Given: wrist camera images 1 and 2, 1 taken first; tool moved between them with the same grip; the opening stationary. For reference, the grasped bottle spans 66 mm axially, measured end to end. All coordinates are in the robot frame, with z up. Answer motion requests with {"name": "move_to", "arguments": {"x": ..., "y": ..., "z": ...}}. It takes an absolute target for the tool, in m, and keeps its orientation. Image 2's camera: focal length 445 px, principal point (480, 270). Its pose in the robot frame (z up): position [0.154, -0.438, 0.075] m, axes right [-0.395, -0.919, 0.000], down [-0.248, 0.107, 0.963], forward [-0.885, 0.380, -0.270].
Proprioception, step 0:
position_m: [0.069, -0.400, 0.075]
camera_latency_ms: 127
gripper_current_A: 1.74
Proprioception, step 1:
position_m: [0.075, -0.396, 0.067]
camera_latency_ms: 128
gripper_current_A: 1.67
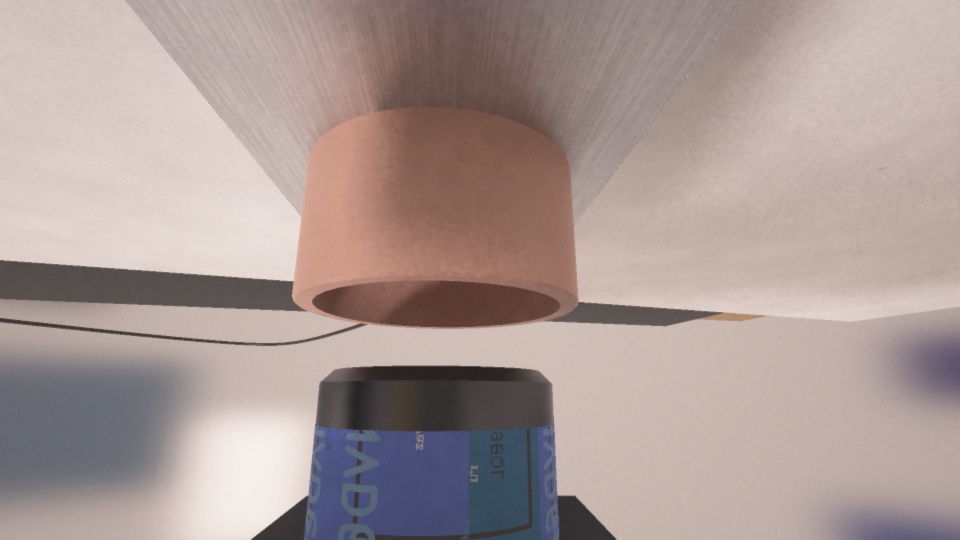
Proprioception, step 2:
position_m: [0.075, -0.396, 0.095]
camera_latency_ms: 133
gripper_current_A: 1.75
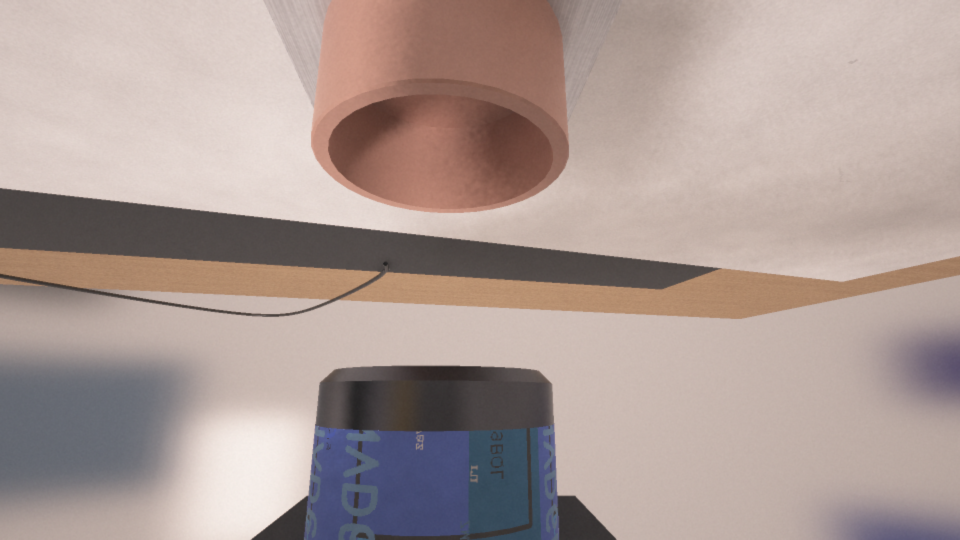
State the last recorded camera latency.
133 ms
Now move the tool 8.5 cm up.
{"name": "move_to", "arguments": {"x": 0.075, "y": -0.396, "z": 0.180}}
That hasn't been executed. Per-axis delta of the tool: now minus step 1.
[0.000, 0.000, 0.028]
